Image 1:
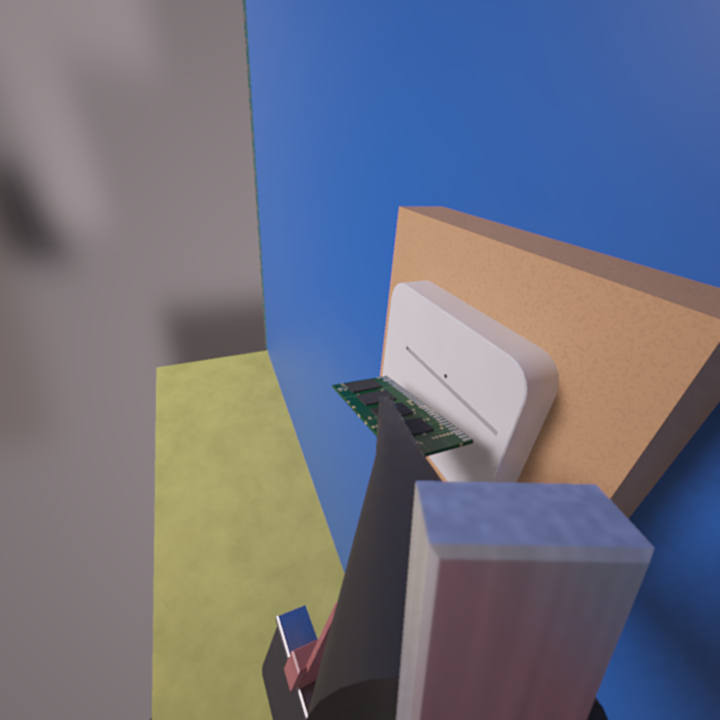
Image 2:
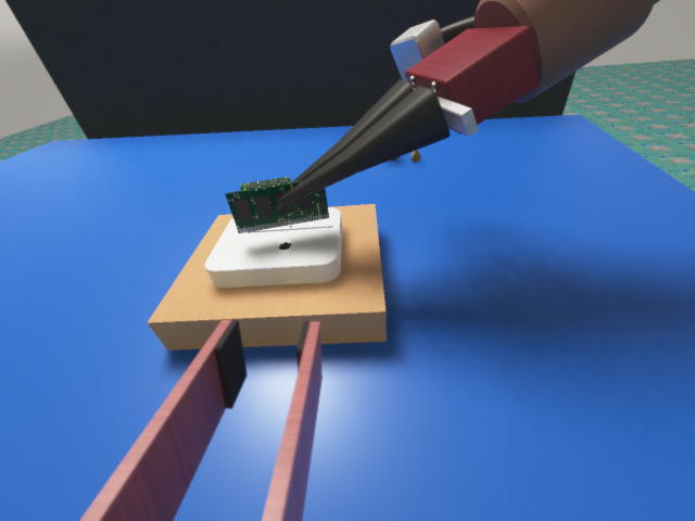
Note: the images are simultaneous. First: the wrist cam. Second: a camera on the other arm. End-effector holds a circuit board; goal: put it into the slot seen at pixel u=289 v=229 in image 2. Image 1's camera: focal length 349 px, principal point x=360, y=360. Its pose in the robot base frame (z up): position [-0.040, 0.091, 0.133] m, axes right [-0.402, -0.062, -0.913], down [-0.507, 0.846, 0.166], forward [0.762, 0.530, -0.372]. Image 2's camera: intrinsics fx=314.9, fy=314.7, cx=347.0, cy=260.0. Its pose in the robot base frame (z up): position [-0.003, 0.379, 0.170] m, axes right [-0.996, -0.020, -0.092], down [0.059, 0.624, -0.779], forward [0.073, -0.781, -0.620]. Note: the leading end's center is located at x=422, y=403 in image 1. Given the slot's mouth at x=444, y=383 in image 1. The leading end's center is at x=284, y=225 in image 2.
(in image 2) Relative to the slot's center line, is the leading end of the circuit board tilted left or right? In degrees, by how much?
Left, 0.6 degrees
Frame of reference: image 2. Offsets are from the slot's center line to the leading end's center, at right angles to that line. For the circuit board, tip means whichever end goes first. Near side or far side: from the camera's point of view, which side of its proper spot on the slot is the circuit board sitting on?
Near side
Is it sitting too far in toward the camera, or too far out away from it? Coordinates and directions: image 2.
Too far in toward the camera
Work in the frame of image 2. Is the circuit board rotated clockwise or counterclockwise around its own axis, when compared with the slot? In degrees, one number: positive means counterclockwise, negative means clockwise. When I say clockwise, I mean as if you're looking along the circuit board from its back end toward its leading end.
12.1
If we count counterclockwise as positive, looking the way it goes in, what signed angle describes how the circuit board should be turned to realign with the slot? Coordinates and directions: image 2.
-12.1°
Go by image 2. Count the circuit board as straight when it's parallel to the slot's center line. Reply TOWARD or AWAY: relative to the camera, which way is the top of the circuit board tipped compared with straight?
AWAY
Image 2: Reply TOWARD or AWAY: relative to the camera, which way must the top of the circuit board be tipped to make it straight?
TOWARD
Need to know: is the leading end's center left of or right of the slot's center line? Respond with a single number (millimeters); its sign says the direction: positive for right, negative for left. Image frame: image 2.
-3.0
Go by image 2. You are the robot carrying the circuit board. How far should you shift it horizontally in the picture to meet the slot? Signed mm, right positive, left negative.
+3.0 mm
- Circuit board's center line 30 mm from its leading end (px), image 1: x=361, y=416
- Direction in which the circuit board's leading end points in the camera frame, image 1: [0.91, -0.13, 0.39]
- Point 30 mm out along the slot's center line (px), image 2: x=281, y=193
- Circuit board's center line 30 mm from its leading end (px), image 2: x=275, y=186
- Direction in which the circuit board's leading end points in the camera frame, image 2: [0.09, 0.80, 0.59]
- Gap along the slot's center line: 9.2 mm
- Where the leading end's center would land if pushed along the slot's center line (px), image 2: x=287, y=236
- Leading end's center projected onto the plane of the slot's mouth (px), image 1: x=439, y=398
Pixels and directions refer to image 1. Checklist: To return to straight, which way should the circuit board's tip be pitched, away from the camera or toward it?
The tip should be pitched 1.6° toward the camera.
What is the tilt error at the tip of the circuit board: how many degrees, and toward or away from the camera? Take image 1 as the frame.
1.6° away from the camera
